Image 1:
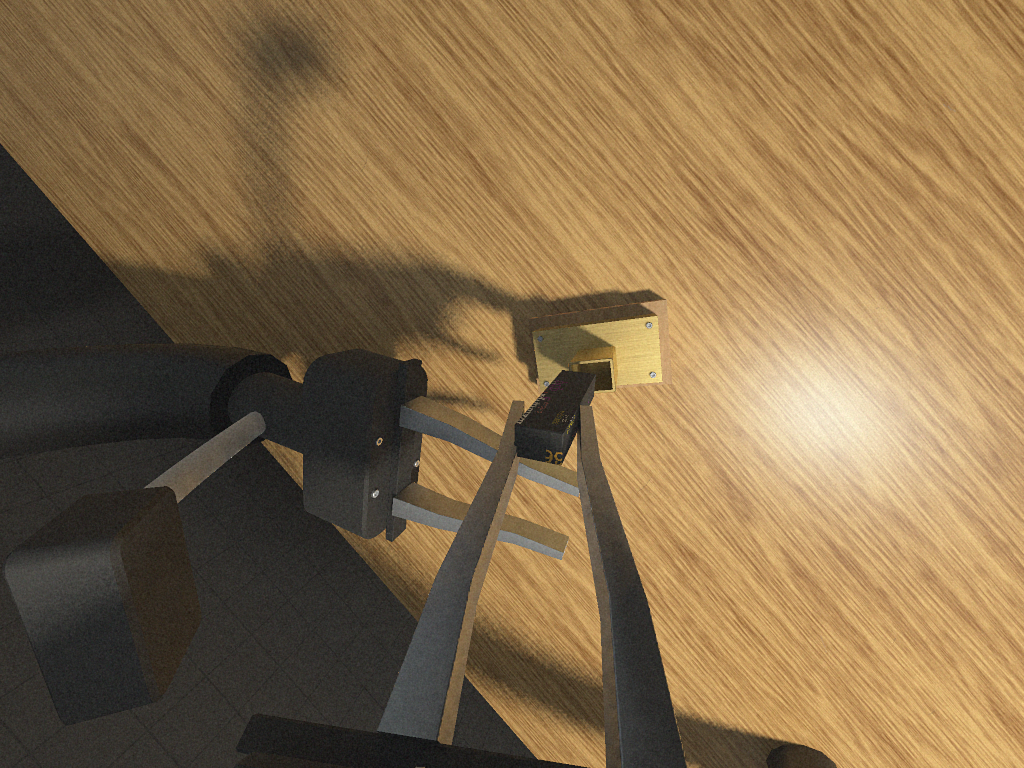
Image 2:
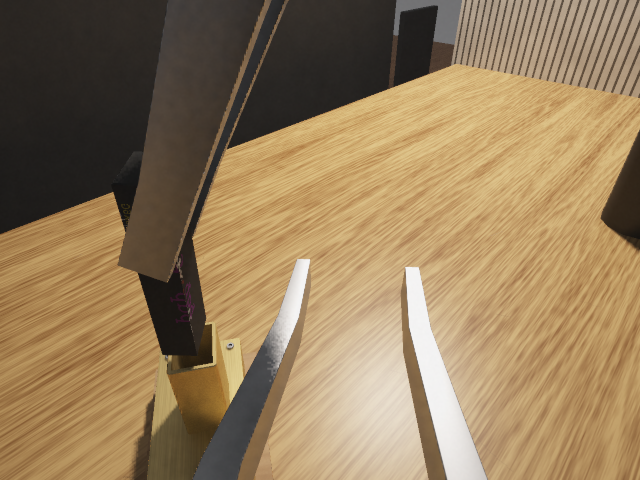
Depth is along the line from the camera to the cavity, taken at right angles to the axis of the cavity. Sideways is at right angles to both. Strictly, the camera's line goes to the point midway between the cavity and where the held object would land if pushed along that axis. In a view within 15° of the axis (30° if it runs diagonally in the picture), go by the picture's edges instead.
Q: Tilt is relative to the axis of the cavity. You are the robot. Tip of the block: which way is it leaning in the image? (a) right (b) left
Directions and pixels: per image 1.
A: a
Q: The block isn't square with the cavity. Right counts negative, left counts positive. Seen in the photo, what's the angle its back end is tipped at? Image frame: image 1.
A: 4°
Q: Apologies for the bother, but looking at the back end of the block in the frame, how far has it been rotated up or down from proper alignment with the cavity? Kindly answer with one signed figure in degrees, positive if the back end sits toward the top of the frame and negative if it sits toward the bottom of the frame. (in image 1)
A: -3°
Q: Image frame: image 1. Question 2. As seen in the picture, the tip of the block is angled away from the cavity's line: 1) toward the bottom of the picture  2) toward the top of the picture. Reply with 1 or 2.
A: 2
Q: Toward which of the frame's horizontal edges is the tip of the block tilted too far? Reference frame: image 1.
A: Toward the top edge
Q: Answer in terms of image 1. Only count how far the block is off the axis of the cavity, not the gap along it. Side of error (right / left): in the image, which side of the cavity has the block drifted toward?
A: Left
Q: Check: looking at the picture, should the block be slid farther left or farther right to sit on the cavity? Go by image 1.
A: Farther right
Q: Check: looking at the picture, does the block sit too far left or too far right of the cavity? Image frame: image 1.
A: Too far left
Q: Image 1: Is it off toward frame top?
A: No
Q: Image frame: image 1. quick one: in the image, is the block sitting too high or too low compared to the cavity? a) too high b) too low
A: b
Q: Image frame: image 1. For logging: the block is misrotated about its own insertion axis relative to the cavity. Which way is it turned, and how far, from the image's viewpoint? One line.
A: clockwise 12 degrees
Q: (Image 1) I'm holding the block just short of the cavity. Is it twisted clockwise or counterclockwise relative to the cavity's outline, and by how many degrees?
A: Clockwise, 12 degrees.
